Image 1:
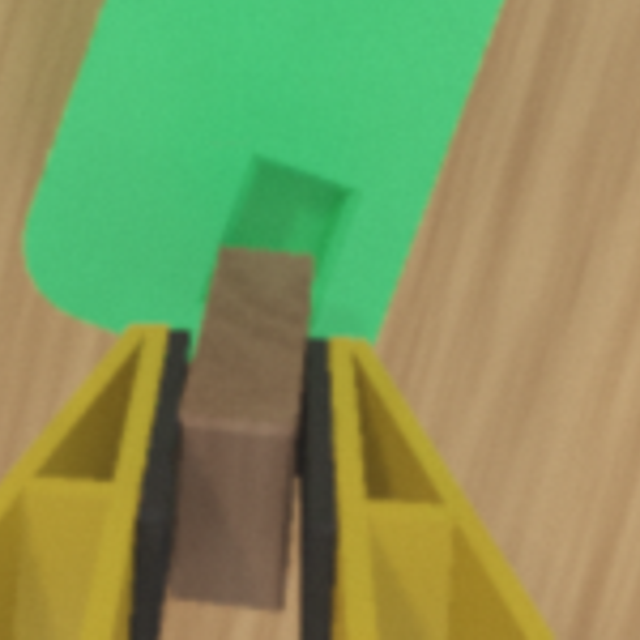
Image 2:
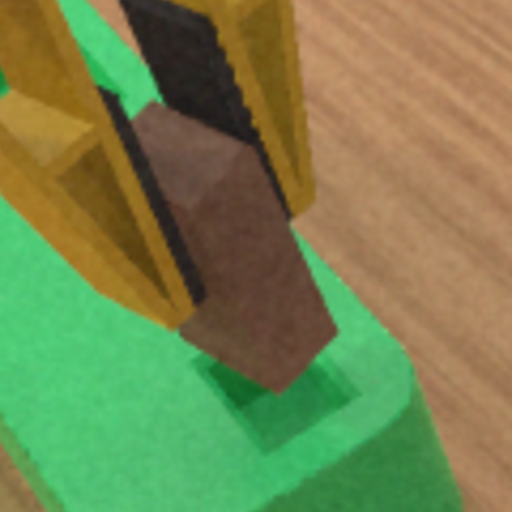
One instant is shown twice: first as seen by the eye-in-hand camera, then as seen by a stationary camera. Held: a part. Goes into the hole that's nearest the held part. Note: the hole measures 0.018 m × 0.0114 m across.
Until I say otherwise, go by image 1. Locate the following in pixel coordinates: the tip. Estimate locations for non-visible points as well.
(262,322)
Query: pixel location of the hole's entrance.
(278,250)
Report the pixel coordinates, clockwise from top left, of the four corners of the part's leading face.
(225,249), (308,257), (299,395), (217,387)
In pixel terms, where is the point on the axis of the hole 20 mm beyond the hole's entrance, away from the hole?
(272,343)
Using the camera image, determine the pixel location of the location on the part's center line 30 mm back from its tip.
(234,494)
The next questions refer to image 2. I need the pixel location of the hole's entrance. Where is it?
(274,378)
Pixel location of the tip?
(262,340)
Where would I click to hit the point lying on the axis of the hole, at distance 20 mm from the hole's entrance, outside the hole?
(227,267)
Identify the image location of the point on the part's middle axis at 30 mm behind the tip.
(177,169)
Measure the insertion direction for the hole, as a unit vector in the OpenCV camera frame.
[0.26, 0.73, 0.63]
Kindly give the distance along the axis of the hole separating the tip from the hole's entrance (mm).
10 mm
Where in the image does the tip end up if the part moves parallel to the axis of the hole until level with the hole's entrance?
(285,395)
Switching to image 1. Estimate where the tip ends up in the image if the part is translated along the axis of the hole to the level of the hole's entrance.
(266,276)
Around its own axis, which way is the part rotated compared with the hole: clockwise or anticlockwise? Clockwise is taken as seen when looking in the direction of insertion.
Anticlockwise
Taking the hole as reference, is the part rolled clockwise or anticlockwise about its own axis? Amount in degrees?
Anticlockwise, 16 deg
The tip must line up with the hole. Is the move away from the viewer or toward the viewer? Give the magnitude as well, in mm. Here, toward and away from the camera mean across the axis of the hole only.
Toward, 3 mm
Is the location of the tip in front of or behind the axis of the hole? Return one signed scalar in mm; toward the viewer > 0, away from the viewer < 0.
-3
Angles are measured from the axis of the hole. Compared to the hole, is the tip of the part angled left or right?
Right.
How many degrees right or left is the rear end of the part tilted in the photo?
3° left.
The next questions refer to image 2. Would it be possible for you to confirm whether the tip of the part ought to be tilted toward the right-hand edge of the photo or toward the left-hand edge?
It ought to be tilted toward the left-hand edge.
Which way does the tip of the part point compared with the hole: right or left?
Right
